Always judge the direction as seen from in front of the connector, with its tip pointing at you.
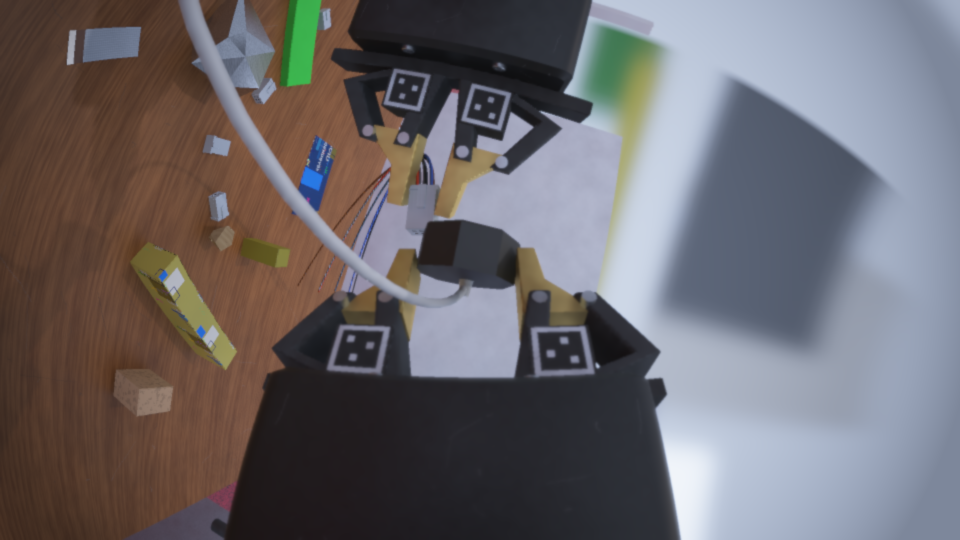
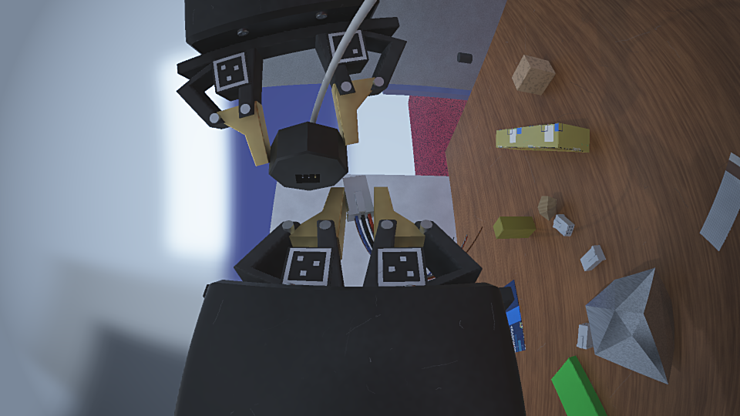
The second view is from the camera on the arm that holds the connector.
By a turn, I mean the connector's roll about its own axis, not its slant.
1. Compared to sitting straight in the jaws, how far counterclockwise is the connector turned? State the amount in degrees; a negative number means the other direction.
9
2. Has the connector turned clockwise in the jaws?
No
